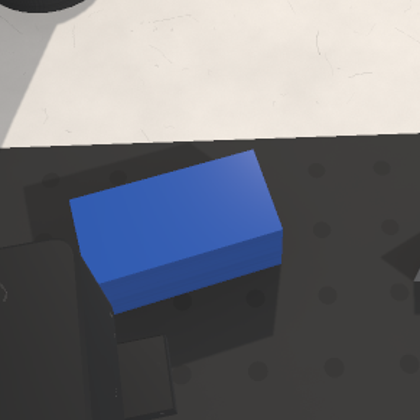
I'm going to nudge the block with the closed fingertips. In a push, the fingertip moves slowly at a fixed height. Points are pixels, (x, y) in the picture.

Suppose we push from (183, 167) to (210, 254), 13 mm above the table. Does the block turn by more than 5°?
Yes.
